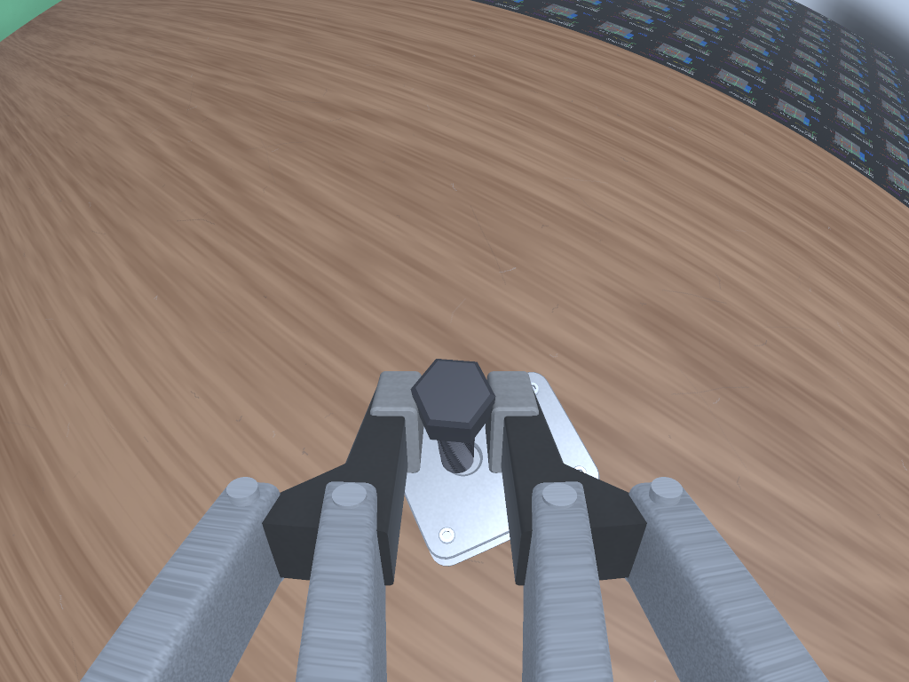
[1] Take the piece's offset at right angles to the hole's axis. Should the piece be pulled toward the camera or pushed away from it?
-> pushed
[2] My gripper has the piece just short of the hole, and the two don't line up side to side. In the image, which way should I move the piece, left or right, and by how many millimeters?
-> Right, 1 mm
